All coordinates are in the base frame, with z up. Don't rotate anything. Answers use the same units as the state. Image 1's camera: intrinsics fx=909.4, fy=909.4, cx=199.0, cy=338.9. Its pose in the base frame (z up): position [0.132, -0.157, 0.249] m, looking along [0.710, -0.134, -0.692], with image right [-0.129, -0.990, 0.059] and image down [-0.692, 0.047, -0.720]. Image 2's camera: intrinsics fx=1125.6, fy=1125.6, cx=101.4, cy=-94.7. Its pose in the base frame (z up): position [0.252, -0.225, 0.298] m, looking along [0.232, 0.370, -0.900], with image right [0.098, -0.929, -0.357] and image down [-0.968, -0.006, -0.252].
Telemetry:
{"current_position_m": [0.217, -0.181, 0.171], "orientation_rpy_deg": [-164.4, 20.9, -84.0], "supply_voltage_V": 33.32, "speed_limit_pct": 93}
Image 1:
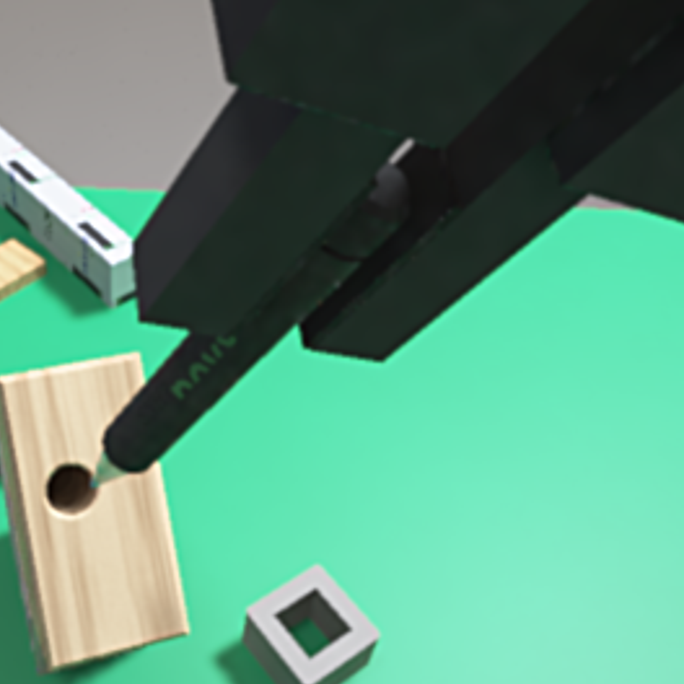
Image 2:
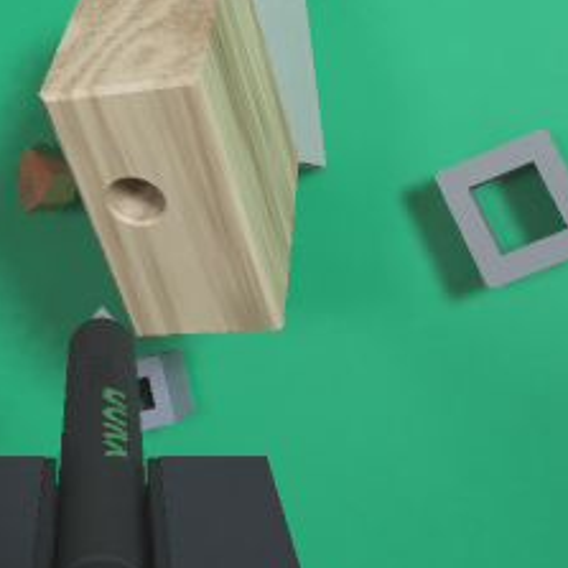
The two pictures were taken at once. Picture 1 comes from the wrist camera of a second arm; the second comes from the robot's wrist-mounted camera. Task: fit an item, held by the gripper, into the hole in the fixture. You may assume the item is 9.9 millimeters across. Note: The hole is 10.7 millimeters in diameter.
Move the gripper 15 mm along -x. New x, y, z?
[0.202, -0.181, 0.171]

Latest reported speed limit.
93%

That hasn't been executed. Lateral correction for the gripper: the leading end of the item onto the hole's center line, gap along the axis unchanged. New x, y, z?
[0.214, -0.180, 0.168]
